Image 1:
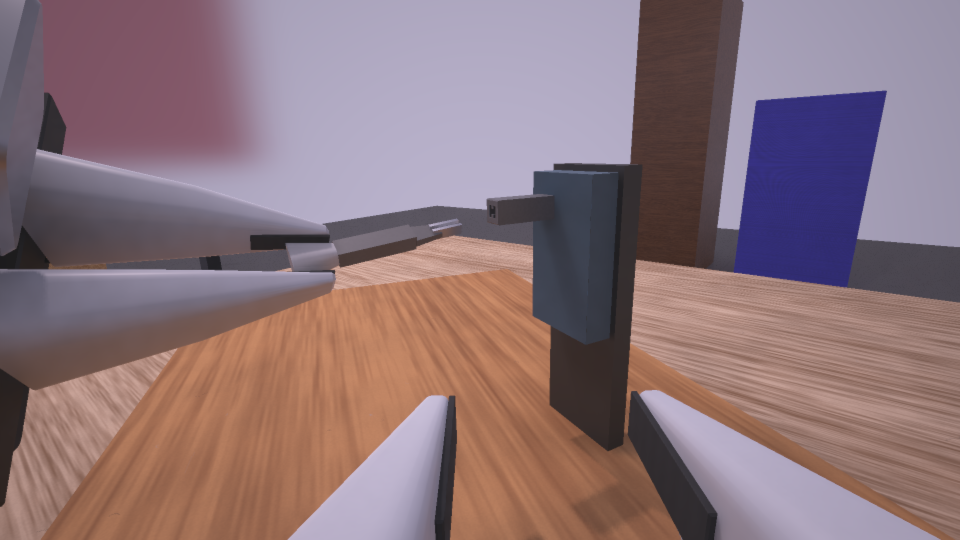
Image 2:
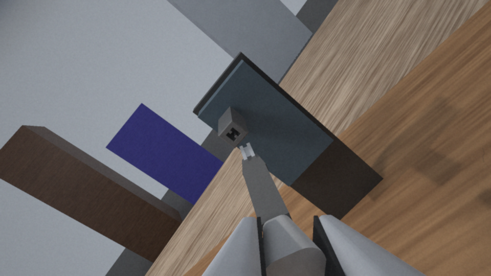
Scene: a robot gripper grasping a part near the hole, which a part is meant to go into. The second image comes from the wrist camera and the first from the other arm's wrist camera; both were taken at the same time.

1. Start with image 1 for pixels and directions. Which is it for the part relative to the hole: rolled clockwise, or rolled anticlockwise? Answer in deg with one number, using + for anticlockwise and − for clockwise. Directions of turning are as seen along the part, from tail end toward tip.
-27
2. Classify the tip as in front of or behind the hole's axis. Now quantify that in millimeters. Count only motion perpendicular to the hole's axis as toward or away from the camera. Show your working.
Image 1: tip at (459, 226), hole at (492, 211)
Image 2: tip at (246, 148), hole at (233, 134)
Let g be the gap along the axis, d the offset away from image 1's camera, and s the offset downward in image 1
s ≈ 3.7 mm
In image 1 it looks 11.4 mm out along the axis: 0.87 g + 0.49 d - 0.01 s = 11.4
In image 2 it looks 3.7 mm across the axis (right is positive): -0.61 d + 0.79 s = 3.7
Solving: g = 13.9 mm, d = -1.3 mm
Final answer: in front, 1.3 mm
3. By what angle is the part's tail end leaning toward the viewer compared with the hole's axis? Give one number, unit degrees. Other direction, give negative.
-1
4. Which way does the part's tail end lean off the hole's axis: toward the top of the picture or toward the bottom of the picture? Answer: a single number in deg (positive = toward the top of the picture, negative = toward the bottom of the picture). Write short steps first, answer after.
Tip at (459, 226)
50 mm back along its center line: (304, 261)
If it were straight, that would be at (300, 243)
The difference has a component of 18.2 px toward the bottom of the picture
At about 3.51 px/mm, that's 18.2 / 3.51 = 5.2 mm
Its tail end leans asin(5.2 / 50) = 6° that way, so its tip points toward the top of the picture
Final answer: -6
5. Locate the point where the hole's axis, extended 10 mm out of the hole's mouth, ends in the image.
(466, 214)
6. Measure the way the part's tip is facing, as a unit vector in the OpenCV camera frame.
[0.87, -0.25, 0.43]
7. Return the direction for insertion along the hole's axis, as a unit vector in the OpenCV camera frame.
[0.88, -0.15, 0.45]
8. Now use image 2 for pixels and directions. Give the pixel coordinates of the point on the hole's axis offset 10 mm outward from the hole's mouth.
(234, 143)
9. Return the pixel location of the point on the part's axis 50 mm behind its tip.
(291, 259)
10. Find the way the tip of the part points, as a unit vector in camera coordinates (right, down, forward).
[-0.17, -0.38, 0.91]
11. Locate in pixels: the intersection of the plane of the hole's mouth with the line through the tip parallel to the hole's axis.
(243, 136)
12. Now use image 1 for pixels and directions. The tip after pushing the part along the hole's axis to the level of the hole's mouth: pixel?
(495, 222)
